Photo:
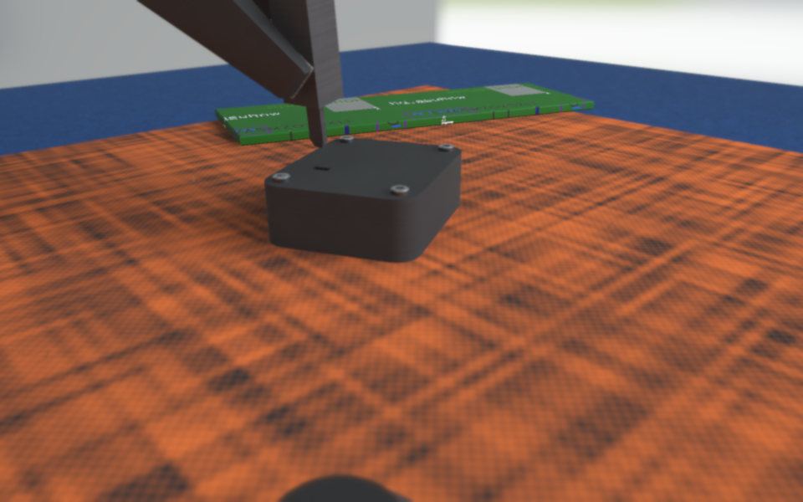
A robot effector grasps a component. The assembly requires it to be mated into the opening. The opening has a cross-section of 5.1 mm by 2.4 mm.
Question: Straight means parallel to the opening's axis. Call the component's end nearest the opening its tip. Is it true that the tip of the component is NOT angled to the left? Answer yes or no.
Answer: yes
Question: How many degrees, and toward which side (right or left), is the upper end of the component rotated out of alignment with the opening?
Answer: 4° to the left
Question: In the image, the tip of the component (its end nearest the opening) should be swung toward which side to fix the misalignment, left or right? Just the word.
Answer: left
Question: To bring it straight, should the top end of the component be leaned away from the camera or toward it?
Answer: Lean it 7 degrees away from the camera.
